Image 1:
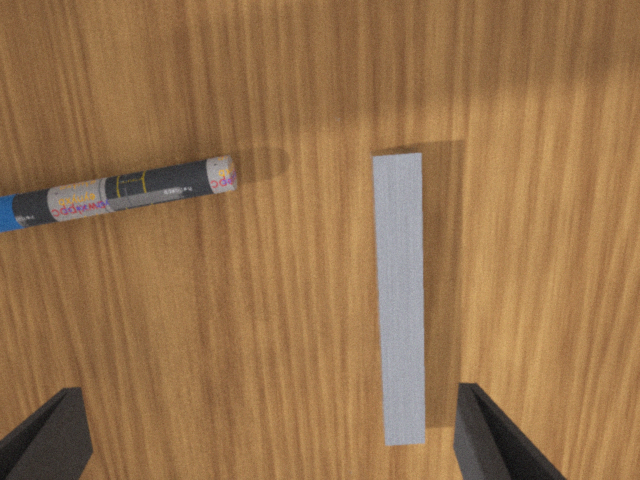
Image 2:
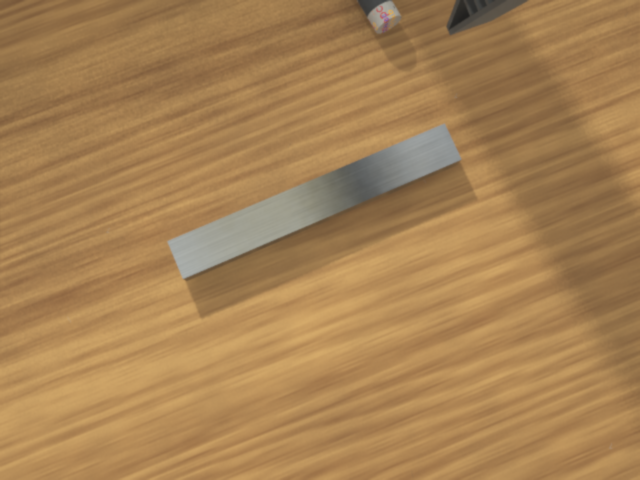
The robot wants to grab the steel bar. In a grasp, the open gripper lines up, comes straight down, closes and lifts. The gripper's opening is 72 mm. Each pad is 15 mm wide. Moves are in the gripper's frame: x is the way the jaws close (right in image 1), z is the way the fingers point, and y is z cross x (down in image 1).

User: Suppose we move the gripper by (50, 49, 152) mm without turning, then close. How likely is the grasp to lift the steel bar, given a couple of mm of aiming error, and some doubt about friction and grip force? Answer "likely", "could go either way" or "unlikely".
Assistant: could go either way
